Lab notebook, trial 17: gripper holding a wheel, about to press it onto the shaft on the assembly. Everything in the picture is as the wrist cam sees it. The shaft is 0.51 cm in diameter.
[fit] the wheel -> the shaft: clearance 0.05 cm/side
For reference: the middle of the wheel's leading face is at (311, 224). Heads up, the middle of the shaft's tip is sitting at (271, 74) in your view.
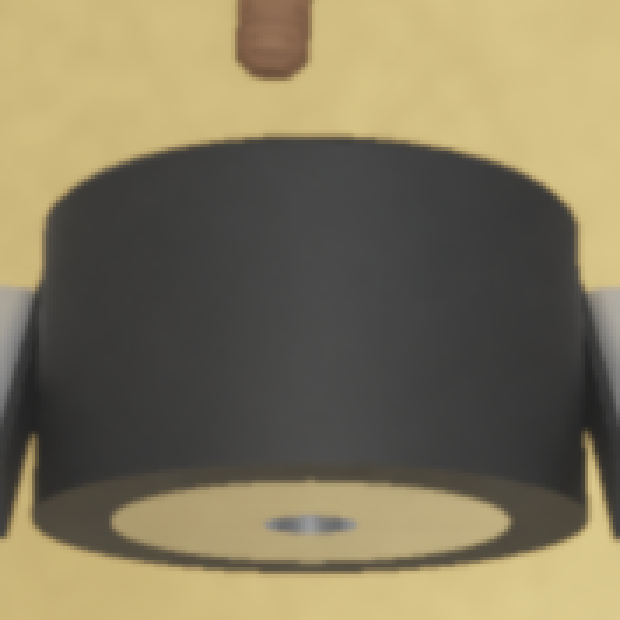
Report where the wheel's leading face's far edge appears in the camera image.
(306, 301)

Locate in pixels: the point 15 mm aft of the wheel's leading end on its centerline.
(310, 442)

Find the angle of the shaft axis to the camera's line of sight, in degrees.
74

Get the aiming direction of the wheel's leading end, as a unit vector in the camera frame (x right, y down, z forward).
[0.00, -0.94, 0.34]

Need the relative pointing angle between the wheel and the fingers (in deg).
49

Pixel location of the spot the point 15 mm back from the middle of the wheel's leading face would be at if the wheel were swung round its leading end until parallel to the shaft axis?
(300, 446)

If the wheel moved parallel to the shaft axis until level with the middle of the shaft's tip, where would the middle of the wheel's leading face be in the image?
(317, 92)

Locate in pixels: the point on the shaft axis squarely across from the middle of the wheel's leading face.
(264, 210)

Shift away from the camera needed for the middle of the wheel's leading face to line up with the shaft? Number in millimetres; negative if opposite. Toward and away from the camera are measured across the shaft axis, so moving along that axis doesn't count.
-3.9

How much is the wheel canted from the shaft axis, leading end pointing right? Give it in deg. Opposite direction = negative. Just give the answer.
-2

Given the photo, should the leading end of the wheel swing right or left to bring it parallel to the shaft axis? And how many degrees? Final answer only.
2 deg right

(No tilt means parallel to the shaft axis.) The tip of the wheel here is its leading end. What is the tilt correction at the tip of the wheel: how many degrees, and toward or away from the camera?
7° toward the camera
